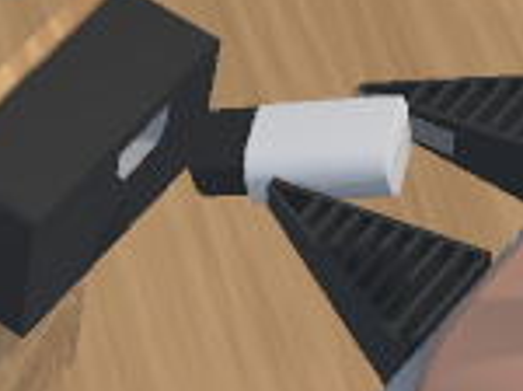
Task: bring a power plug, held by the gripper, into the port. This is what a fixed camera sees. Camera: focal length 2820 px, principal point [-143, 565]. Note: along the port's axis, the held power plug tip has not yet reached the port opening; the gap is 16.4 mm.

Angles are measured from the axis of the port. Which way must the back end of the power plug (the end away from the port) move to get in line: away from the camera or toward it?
Away from the camera

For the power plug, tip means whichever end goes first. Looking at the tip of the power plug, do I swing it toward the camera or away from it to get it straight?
Toward

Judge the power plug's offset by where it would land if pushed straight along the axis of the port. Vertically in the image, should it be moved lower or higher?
Lower

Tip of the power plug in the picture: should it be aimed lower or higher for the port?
higher

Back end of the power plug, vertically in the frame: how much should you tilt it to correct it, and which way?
32°, down

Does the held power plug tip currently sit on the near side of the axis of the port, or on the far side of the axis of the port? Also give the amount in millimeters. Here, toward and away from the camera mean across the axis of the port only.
Unclear from this view: probably between 16.0 mm to the near side and 5.0 mm to the near side. A closer look or another angle would help.

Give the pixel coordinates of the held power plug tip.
[203, 157]

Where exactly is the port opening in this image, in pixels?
[142, 145]

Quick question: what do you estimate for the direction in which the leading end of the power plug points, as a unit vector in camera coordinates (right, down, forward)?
[-0.89, 0.00, 0.45]

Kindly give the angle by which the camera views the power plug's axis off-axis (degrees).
71°

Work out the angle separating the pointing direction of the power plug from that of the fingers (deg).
26°

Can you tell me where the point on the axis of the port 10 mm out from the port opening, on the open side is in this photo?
[177, 166]

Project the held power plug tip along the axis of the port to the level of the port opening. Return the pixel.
[145, 123]
